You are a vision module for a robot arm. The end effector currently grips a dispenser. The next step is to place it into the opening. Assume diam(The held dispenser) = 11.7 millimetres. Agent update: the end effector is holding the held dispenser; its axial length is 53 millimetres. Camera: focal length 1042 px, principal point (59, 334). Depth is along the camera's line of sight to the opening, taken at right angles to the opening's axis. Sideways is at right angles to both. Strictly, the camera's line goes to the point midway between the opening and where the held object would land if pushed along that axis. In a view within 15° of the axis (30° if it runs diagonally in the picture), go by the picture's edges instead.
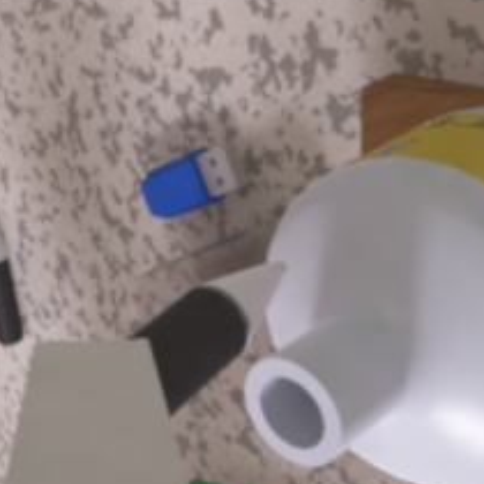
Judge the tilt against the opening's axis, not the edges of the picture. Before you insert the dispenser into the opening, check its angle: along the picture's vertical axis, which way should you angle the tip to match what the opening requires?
Down
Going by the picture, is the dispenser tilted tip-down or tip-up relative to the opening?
tip-up
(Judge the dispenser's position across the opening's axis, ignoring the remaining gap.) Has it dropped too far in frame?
No
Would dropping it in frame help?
Yes
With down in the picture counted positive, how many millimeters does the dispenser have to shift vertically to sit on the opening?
20.5 mm
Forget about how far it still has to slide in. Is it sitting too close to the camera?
Yes
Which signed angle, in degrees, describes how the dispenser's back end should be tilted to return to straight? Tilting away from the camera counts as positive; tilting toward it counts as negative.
+2°
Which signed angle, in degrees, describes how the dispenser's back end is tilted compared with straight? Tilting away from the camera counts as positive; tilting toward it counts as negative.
-2°
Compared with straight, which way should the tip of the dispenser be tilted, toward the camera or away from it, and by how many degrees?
Toward the camera, 2°
